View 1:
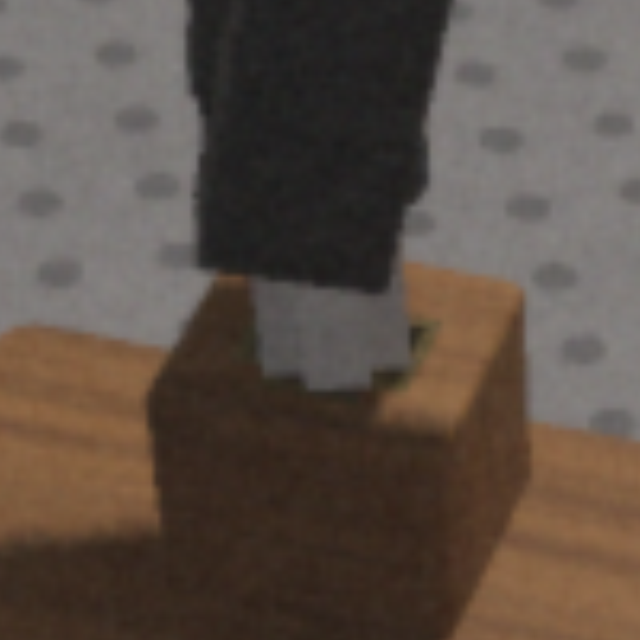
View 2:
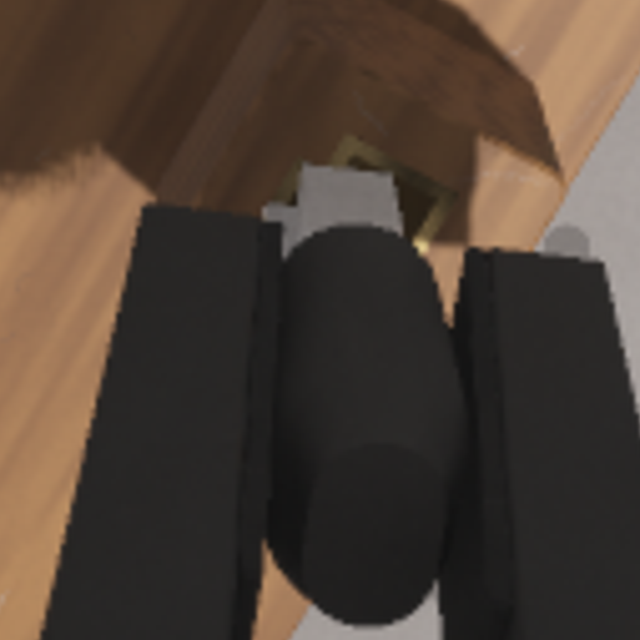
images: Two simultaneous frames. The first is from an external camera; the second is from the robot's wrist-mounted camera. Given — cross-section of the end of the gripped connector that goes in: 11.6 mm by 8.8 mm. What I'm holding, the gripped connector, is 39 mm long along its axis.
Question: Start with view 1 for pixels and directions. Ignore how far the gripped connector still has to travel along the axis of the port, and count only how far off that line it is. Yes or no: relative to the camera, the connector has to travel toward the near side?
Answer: No

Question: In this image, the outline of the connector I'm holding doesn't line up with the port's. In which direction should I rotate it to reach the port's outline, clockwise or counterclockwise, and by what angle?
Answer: Clockwise, 21.7°.

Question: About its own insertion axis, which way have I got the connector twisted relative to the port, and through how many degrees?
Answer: Counterclockwise, through 21.7 degrees.
